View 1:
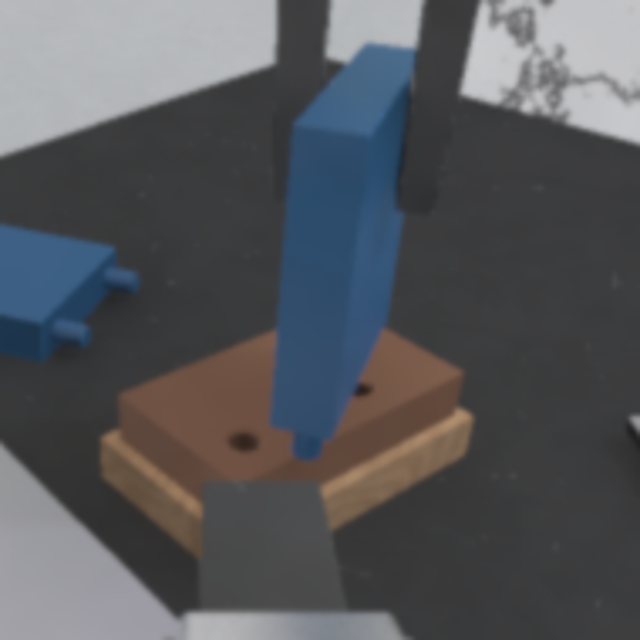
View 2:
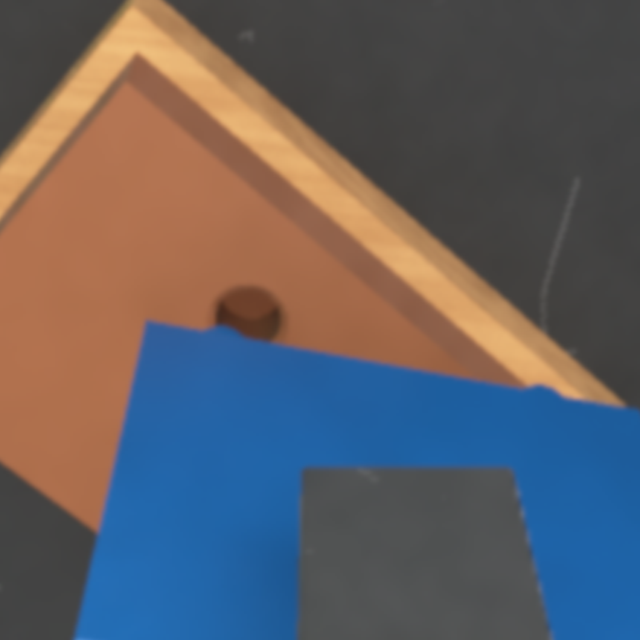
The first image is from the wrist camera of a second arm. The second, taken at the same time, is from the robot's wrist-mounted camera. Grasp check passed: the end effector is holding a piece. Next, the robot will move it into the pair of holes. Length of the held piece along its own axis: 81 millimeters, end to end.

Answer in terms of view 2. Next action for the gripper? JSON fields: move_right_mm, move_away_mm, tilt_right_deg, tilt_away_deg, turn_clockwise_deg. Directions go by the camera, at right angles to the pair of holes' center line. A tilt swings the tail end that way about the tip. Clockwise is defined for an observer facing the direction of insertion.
{"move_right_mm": -1.8, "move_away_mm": 6.4, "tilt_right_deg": 0, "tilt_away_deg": 0, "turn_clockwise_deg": 30}
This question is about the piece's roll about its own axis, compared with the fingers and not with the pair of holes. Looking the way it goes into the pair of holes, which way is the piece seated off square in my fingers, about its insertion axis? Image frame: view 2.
Clockwise
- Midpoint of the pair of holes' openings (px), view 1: [302, 412]
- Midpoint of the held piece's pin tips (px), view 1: [327, 410]
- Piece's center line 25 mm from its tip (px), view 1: [337, 324]
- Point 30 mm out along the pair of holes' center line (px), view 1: [312, 309]
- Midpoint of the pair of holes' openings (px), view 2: [367, 420]
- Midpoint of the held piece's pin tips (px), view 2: [380, 381]
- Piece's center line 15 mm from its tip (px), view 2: [383, 433]
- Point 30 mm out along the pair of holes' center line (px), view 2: [374, 533]
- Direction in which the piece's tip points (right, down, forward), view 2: [0.00, -0.50, 0.87]
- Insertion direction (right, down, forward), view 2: [0.00, -0.50, 0.87]
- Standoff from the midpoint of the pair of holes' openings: 2.4 mm
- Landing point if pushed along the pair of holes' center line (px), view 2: [379, 373]
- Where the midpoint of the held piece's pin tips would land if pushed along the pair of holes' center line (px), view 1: [326, 418]
